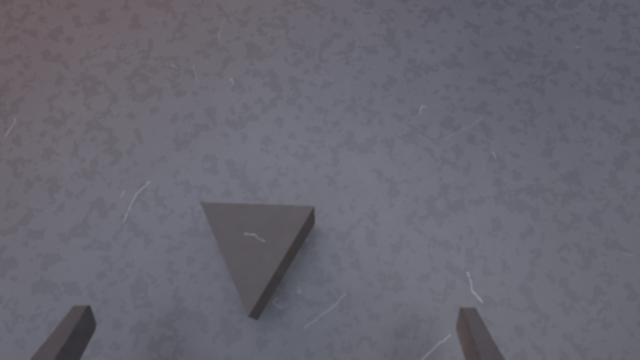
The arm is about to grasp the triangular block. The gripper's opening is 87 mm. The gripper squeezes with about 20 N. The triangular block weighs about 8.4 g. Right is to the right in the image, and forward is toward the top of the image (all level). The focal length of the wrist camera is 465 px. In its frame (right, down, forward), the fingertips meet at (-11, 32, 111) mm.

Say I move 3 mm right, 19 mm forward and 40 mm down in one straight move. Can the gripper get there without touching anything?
No

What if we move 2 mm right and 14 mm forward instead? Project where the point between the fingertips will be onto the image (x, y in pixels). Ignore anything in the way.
(284, 255)

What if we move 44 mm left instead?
(89, 315)

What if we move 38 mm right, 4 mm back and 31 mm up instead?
(480, 330)

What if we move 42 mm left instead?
(101, 315)

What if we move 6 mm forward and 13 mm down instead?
(280, 295)
